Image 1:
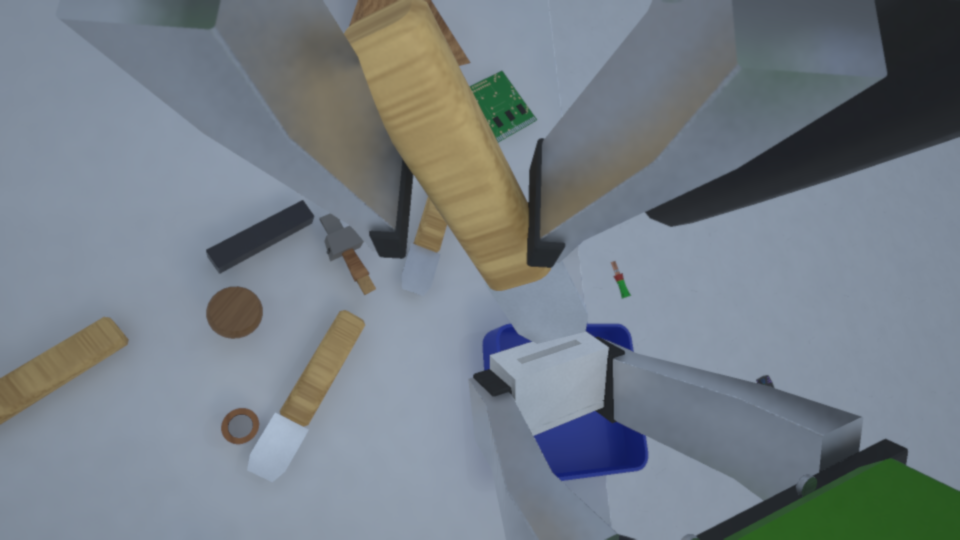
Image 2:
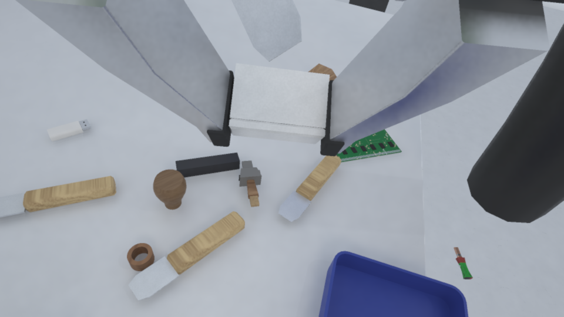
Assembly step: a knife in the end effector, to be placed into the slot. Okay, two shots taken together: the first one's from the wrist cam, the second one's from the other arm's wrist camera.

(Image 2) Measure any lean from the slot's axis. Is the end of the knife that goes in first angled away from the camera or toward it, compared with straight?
away

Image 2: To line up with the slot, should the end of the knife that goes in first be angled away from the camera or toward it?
toward

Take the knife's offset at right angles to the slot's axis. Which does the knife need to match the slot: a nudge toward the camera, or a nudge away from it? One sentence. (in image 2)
It needs a nudge away from the camera.

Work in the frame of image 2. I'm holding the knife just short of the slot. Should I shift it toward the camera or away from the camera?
I should shift it away from the camera.

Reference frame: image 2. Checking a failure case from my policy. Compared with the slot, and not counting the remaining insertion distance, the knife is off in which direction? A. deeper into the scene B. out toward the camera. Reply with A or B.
B

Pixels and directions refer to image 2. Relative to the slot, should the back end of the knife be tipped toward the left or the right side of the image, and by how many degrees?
Toward the right side, 30.8 degrees
